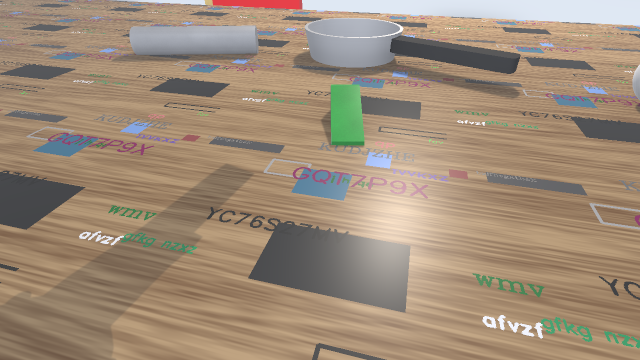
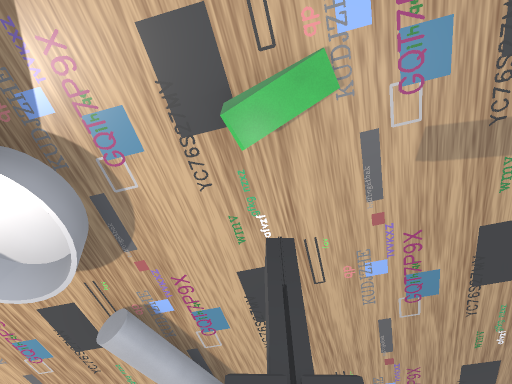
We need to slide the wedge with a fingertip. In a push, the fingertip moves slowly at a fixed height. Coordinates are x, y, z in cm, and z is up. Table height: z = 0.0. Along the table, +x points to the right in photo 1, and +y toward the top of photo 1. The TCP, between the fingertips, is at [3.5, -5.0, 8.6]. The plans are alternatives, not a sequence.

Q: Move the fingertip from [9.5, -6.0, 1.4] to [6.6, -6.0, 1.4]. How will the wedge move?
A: It slides, and turns counterclockwise by about 35° (seen from above).

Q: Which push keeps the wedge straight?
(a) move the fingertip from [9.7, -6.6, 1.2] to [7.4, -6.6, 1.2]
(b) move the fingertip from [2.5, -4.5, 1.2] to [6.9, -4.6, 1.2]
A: (a)

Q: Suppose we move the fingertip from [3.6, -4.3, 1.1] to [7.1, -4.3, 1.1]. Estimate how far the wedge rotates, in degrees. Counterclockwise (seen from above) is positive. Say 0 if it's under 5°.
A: -38
